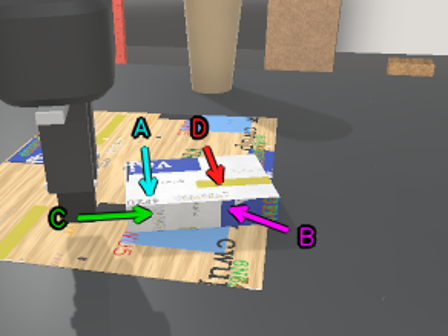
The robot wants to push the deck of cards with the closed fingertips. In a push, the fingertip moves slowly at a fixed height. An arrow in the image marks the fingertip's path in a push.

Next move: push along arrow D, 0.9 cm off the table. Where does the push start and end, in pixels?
From (206, 148) to (219, 181)

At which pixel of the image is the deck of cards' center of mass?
(196, 190)

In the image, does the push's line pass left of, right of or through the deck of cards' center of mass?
Right of it

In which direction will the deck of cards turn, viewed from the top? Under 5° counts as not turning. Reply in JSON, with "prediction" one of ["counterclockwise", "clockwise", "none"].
{"prediction": "clockwise"}
